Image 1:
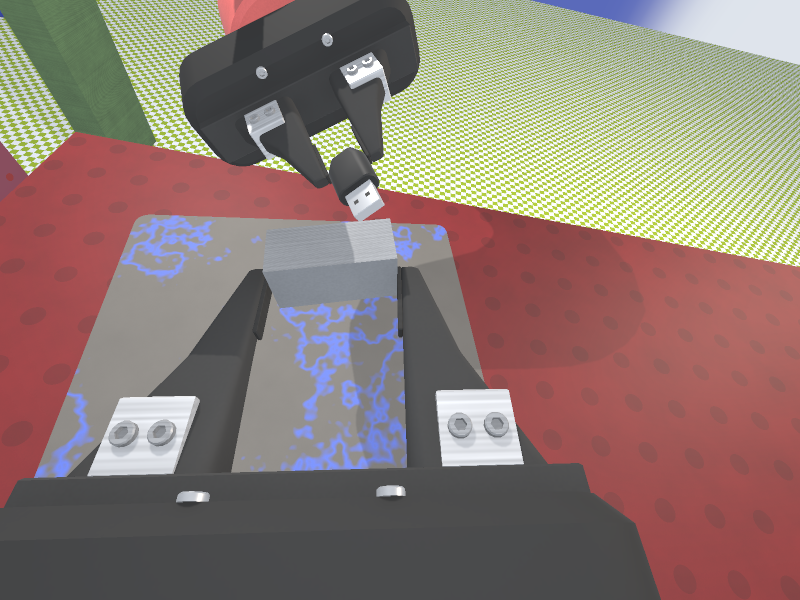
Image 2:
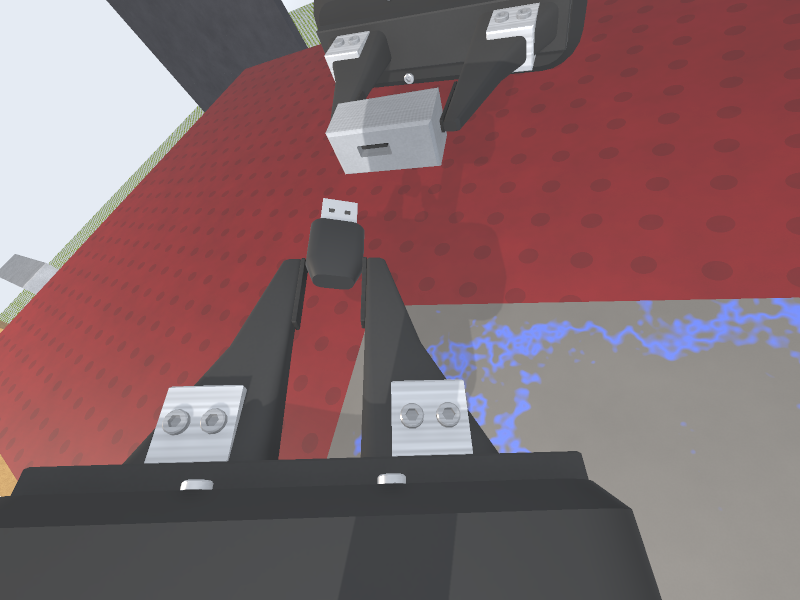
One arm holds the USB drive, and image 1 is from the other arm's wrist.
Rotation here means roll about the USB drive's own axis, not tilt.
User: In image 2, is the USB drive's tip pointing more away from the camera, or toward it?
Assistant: away

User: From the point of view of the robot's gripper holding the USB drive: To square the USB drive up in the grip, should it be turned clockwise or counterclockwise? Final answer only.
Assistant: counterclockwise

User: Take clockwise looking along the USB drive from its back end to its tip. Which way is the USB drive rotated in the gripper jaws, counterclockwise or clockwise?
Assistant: clockwise

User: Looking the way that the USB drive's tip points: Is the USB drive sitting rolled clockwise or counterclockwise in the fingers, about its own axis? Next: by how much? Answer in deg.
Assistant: clockwise, 12 deg
